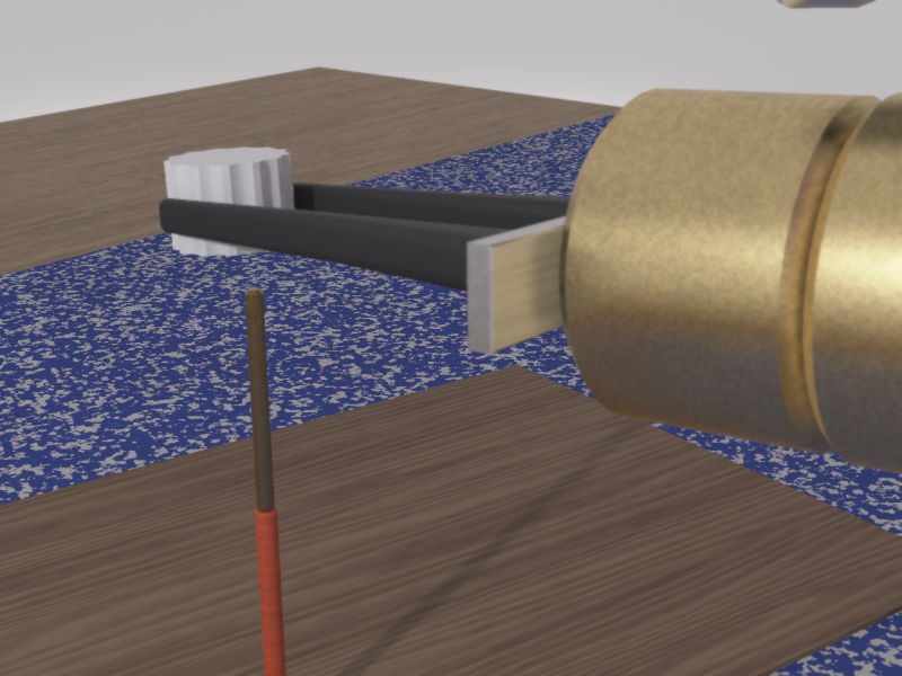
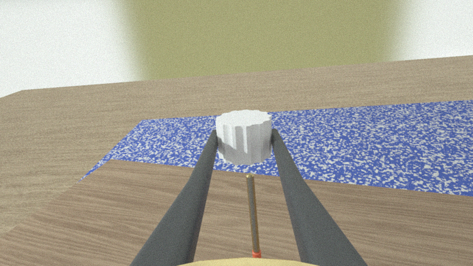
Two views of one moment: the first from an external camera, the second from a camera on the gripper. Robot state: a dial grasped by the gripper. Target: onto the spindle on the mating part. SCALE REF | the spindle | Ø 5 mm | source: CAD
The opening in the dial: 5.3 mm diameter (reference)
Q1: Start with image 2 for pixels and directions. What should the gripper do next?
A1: Tilt the dial's top 4° toward the camera, pivoting on its lower end. Shift the dial 1.6 mm right and 4.2 mm toward the camera. Then slide it straight on.
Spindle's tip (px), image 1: (253, 289)
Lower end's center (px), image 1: (235, 242)
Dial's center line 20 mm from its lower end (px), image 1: (228, 168)
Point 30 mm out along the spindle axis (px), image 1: (247, 179)
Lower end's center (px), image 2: (245, 153)
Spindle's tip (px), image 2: (249, 174)
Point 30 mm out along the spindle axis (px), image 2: (245, 130)
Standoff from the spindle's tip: 12.6 mm
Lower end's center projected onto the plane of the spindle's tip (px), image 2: (246, 170)
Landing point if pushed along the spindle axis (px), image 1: (238, 288)
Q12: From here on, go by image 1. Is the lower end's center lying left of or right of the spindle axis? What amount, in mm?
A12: Left, 4.1 mm
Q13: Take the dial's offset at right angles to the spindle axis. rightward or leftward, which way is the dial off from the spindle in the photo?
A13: leftward
